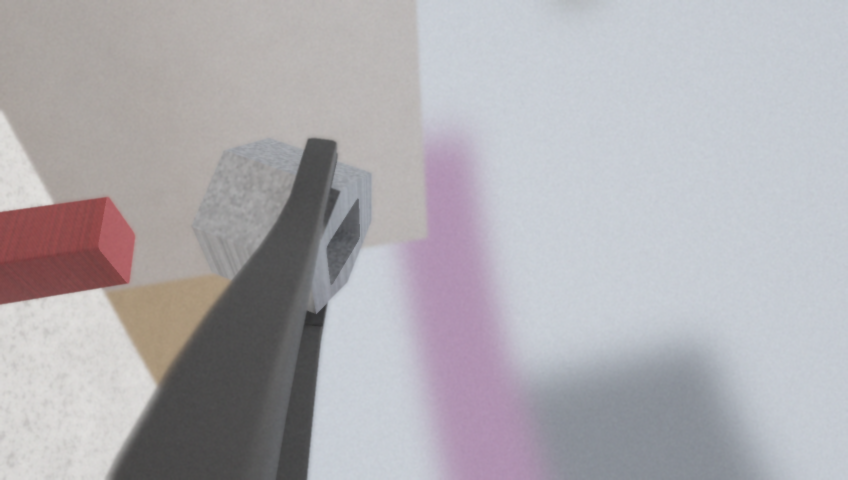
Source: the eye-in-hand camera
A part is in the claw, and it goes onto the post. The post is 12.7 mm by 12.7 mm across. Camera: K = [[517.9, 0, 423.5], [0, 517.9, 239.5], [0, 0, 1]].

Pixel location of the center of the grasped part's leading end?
(239, 203)

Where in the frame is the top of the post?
(118, 240)

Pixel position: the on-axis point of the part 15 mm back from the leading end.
(307, 228)

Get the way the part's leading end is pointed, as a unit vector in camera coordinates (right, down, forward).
[-0.93, -0.33, 0.16]

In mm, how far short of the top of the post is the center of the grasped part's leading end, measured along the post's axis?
23.3 mm

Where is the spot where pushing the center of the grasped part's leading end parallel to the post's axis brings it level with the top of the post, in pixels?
(113, 222)

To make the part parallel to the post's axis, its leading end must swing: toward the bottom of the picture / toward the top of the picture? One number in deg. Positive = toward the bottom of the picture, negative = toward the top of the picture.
+27

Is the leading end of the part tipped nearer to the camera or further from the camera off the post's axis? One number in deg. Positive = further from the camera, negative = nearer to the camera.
+22

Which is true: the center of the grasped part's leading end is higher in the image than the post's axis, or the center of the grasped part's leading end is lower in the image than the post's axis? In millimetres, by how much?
3.6 mm higher
